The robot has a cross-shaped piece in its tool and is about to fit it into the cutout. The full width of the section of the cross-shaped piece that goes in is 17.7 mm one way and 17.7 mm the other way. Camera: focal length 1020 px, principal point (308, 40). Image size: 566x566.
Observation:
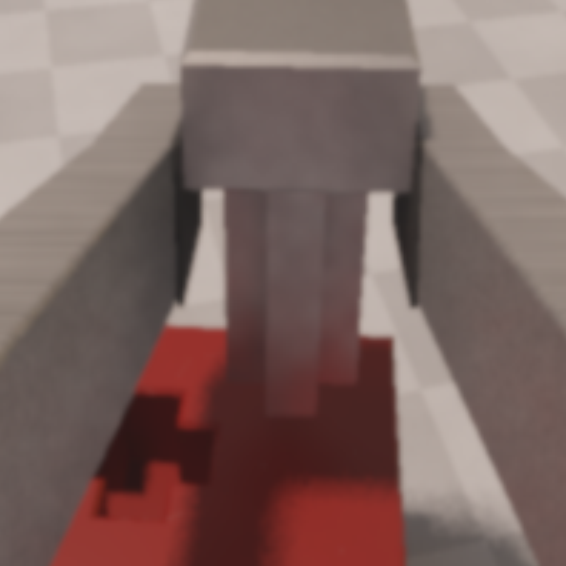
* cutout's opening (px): (141, 449)
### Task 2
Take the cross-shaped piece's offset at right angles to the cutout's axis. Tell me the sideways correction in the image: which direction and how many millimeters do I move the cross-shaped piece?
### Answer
Left, 21.0 mm
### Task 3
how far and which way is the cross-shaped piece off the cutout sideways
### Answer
21.0 mm right
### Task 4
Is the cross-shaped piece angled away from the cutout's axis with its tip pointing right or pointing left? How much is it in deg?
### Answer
0.6° right
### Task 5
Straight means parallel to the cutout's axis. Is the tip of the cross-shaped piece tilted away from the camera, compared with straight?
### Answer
No
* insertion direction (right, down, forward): [-0.04, 0.84, 0.54]
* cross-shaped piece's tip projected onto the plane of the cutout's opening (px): (288, 420)
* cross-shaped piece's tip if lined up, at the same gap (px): (137, 395)
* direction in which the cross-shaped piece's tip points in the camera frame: [-0.03, 0.88, 0.48]
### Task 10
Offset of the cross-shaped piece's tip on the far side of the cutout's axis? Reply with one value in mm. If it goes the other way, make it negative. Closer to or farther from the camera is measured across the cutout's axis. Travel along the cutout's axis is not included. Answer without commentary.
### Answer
3.7
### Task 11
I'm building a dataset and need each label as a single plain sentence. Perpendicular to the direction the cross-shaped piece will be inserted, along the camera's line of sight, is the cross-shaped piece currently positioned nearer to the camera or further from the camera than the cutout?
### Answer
It is positioned further from the camera.
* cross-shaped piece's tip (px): (291, 367)
